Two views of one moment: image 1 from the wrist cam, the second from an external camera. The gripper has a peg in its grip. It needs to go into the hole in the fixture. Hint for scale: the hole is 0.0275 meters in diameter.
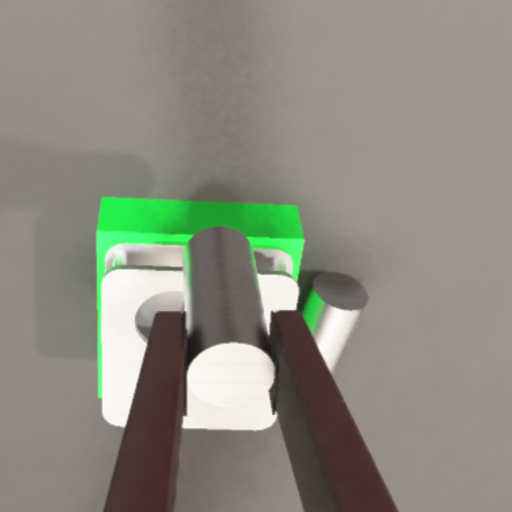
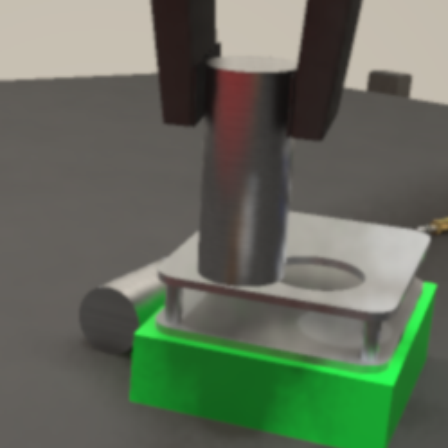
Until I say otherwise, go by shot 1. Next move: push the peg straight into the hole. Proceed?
No. Shift the peg 15 mm to the left and 34 mm away from the viewer. Then slide it straight in.

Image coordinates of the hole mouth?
[174, 322]

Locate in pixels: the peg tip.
[217, 256]

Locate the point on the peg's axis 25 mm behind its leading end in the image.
[223, 307]

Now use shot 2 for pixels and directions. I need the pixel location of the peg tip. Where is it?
[240, 271]

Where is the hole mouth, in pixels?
[315, 272]

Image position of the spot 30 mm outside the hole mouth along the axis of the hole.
[326, 169]

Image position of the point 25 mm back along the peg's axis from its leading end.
[246, 175]

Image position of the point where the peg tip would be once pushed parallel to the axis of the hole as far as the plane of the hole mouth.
[237, 309]

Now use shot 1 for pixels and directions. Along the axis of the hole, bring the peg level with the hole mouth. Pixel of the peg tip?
[216, 238]
